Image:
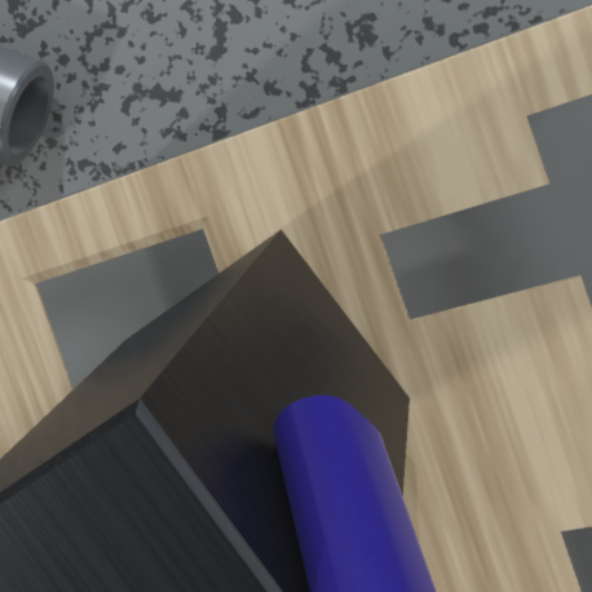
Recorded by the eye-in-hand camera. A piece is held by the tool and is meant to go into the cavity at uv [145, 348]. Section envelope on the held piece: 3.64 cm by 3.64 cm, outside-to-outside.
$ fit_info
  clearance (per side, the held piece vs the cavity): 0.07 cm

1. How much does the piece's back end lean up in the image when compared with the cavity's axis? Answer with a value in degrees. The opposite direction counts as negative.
-1
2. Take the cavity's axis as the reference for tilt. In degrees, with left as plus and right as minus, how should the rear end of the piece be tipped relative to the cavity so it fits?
+2°
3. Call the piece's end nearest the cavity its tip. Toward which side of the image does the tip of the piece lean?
Left
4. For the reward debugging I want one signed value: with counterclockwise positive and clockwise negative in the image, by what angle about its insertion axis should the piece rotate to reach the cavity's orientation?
-18°
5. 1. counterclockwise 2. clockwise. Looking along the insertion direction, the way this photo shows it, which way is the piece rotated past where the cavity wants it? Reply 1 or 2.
1
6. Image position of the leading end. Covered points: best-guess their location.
(261, 366)
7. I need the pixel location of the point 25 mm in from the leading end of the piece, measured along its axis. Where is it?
(235, 414)
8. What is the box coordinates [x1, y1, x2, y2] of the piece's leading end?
[133, 235, 402, 488]
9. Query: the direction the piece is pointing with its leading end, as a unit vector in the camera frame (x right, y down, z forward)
[0.34, -0.19, 0.92]
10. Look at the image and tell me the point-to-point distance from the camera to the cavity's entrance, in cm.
19.2 cm
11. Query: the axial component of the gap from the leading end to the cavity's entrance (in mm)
7.0
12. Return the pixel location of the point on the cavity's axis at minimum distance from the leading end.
(134, 357)
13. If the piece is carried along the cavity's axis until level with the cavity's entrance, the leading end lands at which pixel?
(269, 355)
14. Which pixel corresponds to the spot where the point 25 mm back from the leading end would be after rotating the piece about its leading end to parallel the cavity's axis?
(230, 410)
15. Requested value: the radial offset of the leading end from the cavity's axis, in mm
24.3
